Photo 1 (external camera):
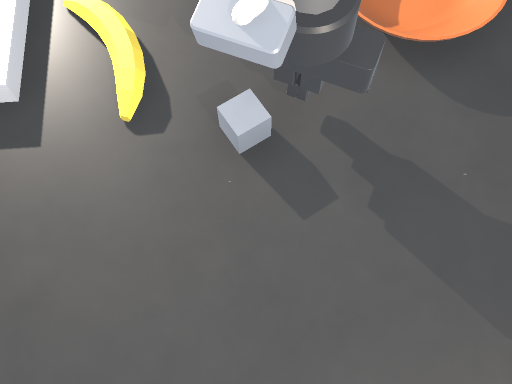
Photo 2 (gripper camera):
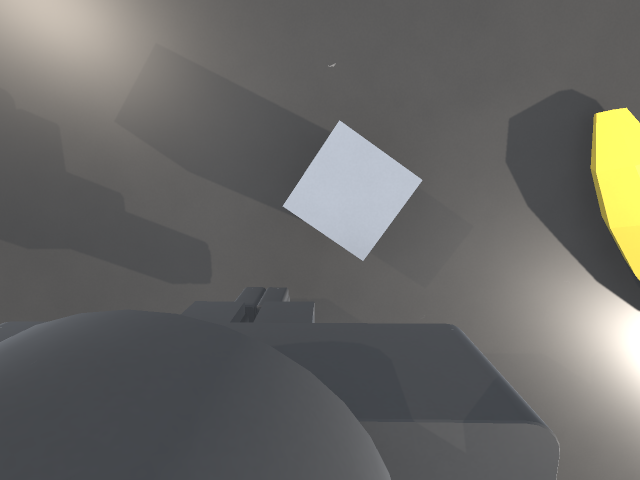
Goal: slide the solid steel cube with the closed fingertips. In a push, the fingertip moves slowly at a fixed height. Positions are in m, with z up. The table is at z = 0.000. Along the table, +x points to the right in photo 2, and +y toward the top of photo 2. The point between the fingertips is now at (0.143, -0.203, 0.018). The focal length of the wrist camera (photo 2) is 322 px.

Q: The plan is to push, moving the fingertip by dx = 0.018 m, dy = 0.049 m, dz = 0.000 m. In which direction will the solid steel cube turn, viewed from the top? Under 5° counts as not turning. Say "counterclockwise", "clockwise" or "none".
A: clockwise

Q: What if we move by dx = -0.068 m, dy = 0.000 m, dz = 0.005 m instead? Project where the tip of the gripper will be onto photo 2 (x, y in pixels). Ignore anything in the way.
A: (95, 312)

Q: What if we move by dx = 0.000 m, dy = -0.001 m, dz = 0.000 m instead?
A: (267, 311)

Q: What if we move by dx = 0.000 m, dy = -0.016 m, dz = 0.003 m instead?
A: (266, 348)
